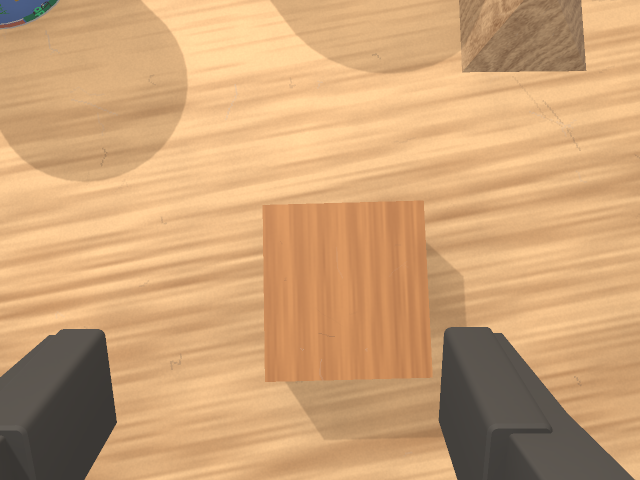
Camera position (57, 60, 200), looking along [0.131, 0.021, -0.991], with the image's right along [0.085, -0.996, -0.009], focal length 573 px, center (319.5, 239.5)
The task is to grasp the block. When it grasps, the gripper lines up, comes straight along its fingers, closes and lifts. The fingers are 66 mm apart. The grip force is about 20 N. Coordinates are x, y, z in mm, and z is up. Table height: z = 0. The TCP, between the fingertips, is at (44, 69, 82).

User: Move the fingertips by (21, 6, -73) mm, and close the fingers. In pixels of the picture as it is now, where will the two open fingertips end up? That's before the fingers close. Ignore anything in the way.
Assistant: (183, 288) and (381, 287)

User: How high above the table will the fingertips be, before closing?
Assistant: 9 mm

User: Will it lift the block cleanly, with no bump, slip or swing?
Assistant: No

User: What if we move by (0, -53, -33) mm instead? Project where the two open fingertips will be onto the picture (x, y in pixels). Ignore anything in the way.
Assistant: (363, 382) and (621, 381)

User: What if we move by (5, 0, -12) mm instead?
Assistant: (134, 351) and (431, 349)

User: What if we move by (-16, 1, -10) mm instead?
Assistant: (115, 448) and (423, 447)
